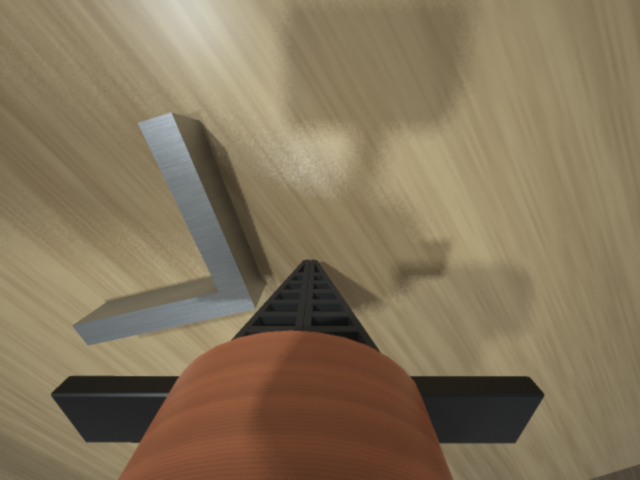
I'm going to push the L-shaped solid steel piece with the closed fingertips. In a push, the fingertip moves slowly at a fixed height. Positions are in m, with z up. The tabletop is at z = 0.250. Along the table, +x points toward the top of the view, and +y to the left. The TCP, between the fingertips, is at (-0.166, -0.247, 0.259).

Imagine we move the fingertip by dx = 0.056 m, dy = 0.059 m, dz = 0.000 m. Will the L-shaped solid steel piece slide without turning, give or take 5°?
No
